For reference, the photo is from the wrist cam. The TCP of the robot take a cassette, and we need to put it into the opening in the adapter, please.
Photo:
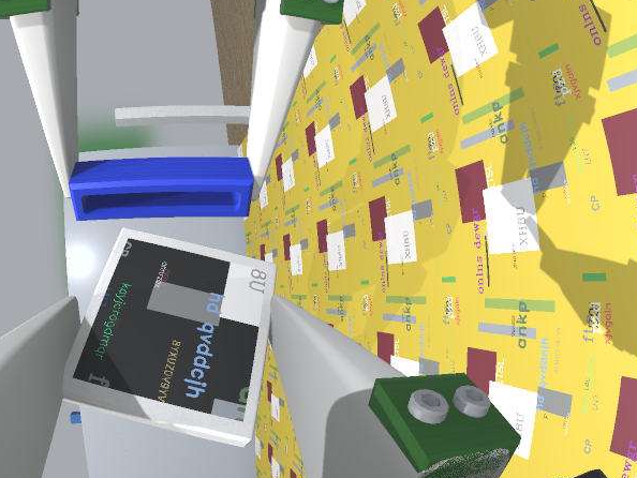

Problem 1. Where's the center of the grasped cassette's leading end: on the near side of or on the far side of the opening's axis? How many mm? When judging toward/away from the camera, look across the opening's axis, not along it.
10.1 mm to the far side

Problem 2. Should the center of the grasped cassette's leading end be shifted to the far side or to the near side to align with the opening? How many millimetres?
10.1 mm to the near side

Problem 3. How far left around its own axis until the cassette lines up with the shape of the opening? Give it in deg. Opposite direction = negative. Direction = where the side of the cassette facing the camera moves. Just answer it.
+6

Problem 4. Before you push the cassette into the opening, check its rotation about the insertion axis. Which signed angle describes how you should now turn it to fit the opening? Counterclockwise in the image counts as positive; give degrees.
+6°

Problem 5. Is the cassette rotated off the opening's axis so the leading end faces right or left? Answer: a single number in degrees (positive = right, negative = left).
+15

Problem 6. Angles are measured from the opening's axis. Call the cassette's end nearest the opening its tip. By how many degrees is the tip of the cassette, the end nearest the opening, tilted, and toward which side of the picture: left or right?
15° to the right

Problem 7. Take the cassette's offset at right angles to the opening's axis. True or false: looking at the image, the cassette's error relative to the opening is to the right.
True

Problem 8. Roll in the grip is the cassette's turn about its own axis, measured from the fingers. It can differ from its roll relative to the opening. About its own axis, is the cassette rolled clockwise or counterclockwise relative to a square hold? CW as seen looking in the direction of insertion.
Clockwise

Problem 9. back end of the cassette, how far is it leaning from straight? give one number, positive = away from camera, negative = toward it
+5°

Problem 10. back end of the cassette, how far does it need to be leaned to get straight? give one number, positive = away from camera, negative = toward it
-5°

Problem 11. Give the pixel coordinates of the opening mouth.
[160, 202]

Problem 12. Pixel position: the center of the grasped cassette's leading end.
[199, 249]

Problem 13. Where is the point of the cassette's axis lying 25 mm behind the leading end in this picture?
[182, 311]

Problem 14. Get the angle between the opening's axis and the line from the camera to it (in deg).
37

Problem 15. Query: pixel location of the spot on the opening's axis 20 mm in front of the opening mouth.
[160, 241]

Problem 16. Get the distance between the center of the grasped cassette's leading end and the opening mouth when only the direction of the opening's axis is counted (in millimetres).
13.5

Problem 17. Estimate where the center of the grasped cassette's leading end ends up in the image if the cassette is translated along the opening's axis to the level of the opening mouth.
[196, 223]

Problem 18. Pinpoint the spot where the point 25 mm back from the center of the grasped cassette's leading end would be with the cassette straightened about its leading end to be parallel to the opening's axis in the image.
[203, 308]
